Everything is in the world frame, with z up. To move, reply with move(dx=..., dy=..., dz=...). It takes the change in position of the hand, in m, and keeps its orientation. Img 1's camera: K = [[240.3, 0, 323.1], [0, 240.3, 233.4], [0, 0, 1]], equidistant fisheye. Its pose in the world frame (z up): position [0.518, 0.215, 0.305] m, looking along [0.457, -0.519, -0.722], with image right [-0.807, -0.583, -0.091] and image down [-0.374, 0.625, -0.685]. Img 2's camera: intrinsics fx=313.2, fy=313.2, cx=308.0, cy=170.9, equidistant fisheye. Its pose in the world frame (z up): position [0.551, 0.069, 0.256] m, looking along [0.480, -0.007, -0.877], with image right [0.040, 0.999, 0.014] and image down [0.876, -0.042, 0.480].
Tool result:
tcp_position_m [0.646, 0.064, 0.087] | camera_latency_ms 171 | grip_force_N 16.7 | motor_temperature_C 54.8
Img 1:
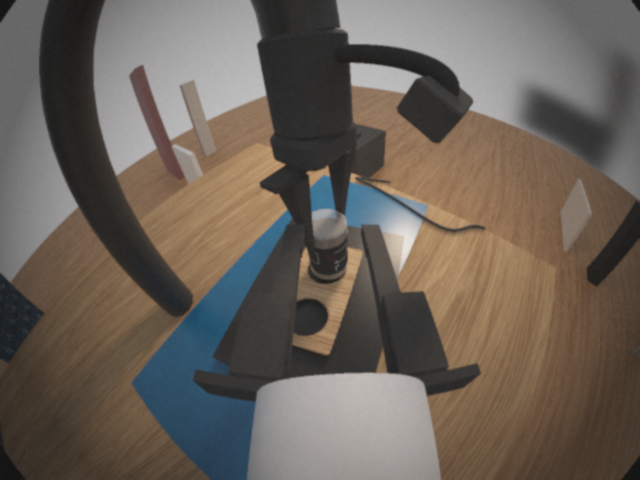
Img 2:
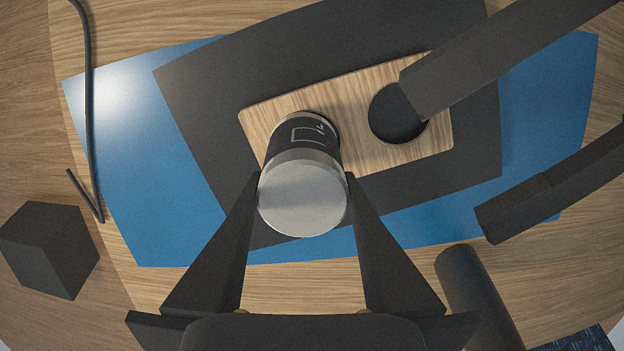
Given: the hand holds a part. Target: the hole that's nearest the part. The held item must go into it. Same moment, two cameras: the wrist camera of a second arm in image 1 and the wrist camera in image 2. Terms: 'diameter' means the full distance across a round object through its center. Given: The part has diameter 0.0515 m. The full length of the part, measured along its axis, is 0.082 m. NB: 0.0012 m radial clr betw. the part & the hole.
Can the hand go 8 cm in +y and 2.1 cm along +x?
move(dx=0.021, dy=0.080, dz=0.000)
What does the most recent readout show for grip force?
16.7 N
